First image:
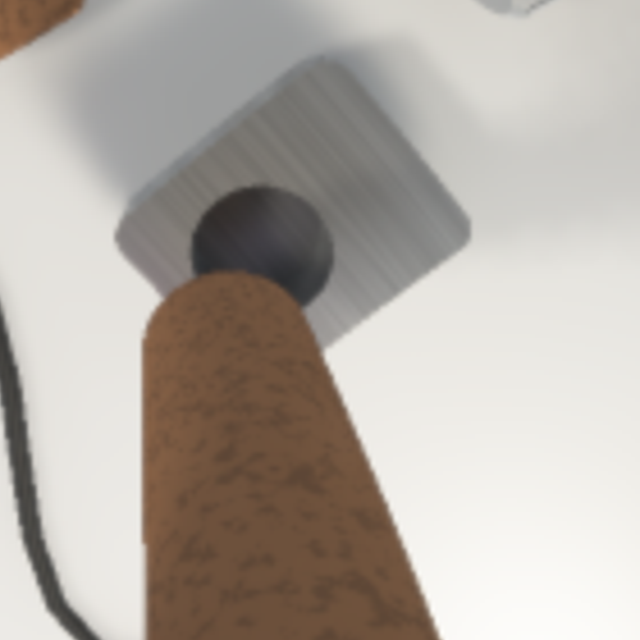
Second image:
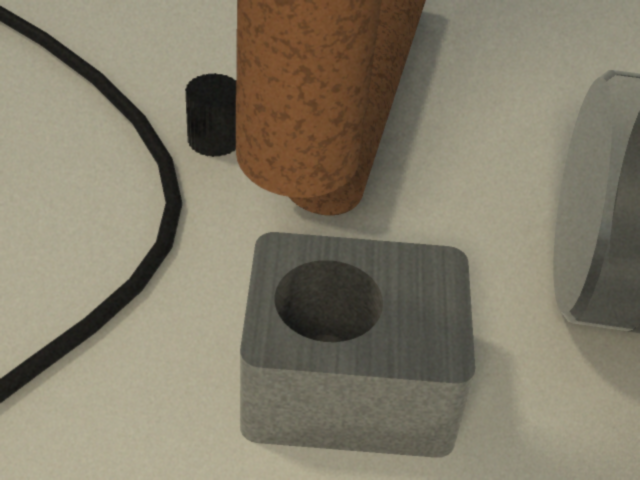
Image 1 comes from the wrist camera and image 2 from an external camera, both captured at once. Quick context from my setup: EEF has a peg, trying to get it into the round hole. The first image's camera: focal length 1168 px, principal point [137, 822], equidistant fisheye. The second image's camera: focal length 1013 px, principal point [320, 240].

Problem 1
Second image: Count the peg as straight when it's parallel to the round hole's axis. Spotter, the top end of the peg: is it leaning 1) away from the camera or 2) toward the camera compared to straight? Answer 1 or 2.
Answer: 2
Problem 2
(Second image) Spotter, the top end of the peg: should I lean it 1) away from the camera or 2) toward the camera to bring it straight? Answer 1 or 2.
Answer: 1
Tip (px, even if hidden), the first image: [227, 349]
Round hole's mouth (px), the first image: [262, 254]
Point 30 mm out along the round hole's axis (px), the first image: [270, 293]
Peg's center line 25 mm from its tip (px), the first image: [241, 414]
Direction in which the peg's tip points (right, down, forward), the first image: [0.00, -0.66, 0.75]
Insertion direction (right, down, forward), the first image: [0.06, -0.63, 0.78]
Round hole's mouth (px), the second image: [328, 299]
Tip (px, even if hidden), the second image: [297, 159]
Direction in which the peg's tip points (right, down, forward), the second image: [-0.07, 0.65, 0.76]
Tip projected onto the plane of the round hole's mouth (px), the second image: [289, 297]
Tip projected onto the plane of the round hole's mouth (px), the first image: [224, 286]
